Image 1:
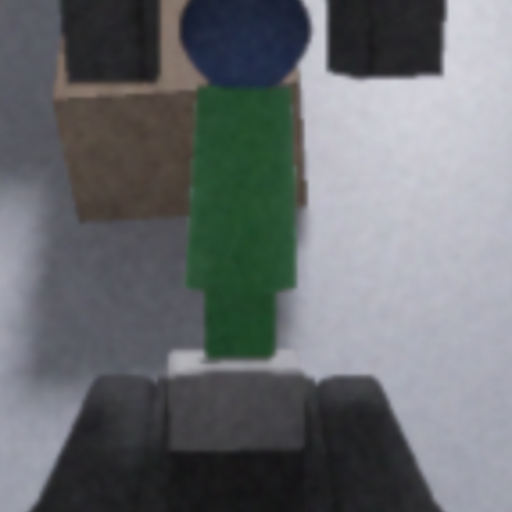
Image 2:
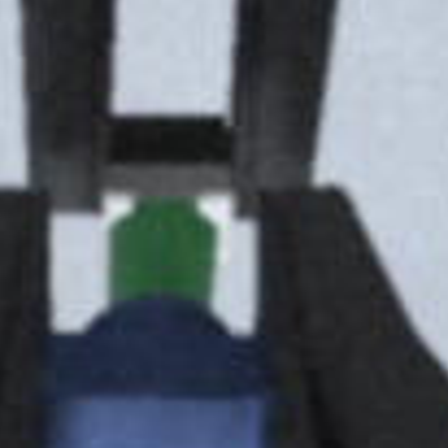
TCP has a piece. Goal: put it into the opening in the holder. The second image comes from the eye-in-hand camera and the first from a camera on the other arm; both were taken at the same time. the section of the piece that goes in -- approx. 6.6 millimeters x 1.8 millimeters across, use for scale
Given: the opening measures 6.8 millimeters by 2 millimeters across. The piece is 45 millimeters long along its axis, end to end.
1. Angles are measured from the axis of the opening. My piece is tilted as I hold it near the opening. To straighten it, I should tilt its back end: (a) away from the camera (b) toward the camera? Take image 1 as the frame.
a
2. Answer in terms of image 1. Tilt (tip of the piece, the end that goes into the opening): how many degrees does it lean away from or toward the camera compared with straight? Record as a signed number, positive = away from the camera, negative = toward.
2°
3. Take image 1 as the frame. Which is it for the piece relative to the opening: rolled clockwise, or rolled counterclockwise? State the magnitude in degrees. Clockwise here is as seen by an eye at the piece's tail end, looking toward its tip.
0°
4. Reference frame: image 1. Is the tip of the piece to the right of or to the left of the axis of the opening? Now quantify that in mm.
0 mm
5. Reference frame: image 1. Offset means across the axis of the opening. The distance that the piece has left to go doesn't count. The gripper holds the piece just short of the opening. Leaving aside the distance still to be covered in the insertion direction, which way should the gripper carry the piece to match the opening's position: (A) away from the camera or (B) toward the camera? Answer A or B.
A
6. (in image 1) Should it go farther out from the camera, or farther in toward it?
Farther out from the camera, 3 mm.
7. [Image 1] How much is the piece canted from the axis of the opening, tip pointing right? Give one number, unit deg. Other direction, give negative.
-1
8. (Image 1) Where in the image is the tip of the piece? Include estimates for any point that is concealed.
(240, 356)
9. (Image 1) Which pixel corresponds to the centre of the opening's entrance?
(235, 360)
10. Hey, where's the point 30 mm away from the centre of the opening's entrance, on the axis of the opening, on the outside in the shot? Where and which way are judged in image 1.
(233, 41)
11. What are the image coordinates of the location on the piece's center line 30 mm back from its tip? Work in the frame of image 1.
(245, 28)
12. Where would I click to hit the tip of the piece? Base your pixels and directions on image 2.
(165, 206)
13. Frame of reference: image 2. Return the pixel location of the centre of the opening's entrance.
(168, 230)
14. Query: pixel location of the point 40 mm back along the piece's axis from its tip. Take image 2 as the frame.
(152, 405)
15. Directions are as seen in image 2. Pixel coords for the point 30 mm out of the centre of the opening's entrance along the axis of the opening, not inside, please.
(168, 384)
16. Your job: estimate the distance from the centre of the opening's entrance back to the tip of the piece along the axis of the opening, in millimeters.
1 mm
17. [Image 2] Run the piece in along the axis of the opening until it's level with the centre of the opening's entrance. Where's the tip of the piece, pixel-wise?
(165, 201)
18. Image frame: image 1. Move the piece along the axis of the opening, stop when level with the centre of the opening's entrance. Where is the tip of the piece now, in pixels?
(240, 369)
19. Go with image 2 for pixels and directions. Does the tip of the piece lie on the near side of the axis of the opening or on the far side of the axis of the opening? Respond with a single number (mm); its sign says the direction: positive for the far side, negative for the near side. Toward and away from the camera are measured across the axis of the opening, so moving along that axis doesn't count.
-3
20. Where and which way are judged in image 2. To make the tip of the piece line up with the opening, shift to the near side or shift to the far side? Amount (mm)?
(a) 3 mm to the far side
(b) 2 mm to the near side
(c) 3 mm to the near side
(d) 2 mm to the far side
a
